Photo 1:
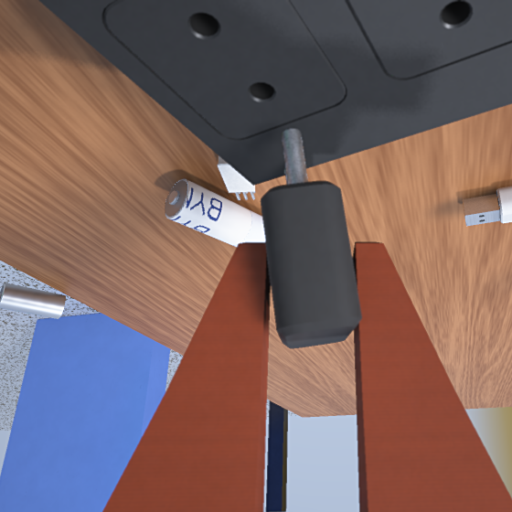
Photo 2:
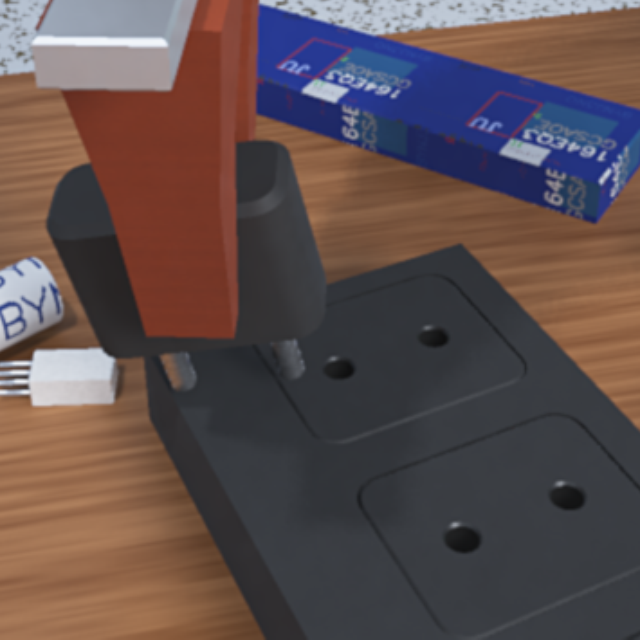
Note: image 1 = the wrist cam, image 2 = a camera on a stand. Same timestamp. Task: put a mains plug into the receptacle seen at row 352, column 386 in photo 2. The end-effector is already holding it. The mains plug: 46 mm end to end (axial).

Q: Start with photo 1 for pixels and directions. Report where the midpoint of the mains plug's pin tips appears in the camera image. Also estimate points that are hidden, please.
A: (291, 150)
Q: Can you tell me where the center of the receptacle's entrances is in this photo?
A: (235, 61)
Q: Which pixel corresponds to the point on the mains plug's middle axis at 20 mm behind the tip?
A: (303, 228)
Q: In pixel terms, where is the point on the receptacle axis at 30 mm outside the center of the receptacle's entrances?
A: (224, 189)
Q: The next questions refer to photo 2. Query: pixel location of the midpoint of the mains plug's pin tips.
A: (238, 377)
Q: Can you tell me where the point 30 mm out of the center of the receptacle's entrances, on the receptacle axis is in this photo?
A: (390, 214)
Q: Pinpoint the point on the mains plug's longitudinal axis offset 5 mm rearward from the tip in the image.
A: (231, 358)
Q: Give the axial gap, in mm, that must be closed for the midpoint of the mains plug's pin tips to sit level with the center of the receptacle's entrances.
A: 2 mm
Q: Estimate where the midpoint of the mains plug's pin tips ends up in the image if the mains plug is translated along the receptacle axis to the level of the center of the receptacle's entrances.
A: (239, 387)
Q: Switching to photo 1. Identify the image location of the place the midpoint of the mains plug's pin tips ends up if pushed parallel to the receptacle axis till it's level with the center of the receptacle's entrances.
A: (291, 143)
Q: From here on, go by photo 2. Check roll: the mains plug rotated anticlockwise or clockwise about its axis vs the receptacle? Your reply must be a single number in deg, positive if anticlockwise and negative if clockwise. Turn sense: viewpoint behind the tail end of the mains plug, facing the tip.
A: -29
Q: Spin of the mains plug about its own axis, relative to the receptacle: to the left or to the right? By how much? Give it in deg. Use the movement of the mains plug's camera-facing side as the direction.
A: 29 degrees left
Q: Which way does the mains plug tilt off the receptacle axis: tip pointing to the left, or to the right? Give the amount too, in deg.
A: 11 degrees right
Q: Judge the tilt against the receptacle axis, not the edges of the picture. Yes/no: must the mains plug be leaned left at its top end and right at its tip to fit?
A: no
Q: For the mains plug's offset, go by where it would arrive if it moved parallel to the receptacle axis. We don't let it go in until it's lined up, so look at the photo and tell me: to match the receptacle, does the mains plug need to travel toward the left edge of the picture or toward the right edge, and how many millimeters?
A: Toward the right edge, 26 mm
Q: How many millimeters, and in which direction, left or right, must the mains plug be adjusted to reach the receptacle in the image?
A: 26 mm, right
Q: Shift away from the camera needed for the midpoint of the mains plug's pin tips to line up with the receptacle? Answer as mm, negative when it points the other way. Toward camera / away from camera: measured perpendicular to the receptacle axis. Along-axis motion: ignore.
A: +9
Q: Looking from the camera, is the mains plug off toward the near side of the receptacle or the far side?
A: Near side
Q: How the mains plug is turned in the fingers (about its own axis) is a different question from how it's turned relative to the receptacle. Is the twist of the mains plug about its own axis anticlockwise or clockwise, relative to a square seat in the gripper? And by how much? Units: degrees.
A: 1 degree clockwise
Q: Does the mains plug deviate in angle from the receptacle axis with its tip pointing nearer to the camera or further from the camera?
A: further
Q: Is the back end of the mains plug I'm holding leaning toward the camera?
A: Yes.
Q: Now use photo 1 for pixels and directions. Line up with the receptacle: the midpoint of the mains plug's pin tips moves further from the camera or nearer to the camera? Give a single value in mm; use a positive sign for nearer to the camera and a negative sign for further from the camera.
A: +24
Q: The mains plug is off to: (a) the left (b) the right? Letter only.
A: b
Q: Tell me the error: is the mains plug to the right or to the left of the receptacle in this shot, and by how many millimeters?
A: To the right, 13 millimeters
